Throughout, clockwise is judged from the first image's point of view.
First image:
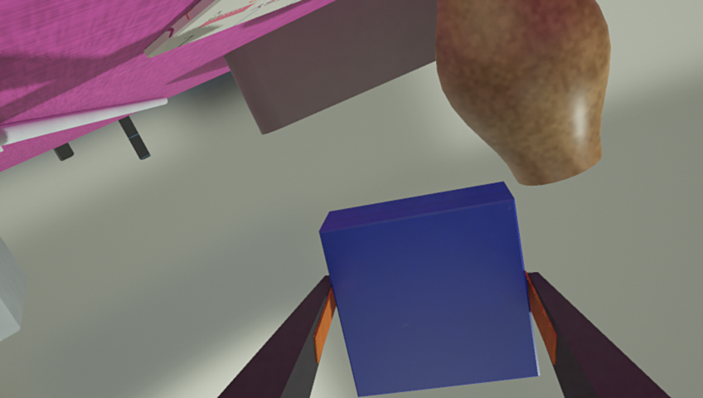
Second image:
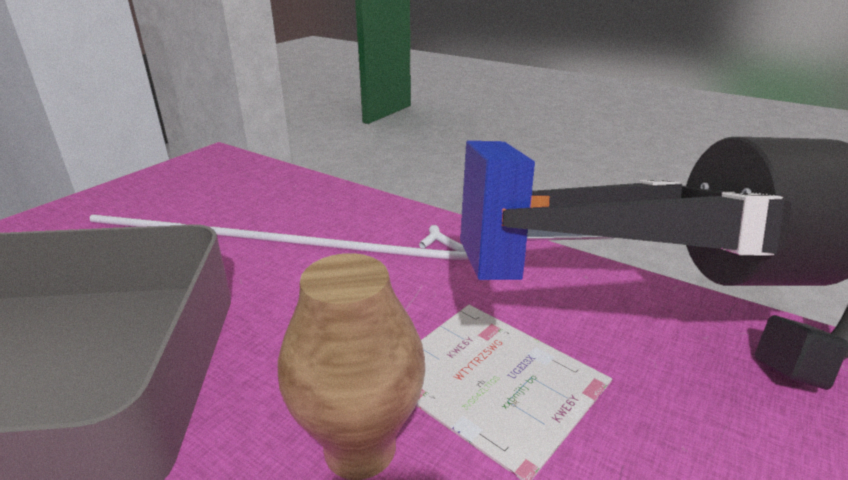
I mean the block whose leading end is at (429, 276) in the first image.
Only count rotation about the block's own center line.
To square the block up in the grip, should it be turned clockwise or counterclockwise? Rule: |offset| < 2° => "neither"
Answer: Clockwise
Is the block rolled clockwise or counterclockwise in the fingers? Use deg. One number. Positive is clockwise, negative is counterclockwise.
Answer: -8
